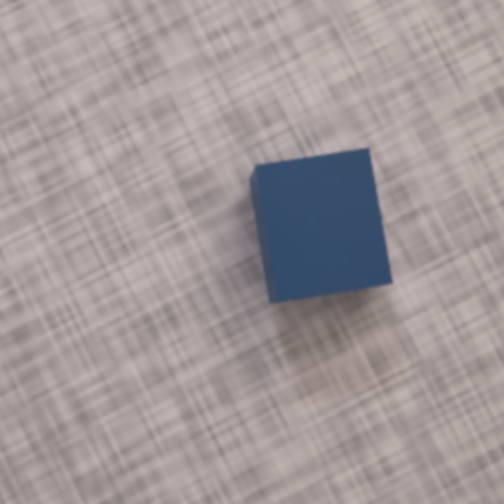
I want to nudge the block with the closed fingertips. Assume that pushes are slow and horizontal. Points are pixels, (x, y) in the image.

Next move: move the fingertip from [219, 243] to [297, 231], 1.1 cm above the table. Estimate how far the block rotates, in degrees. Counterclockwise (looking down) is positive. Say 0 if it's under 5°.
0
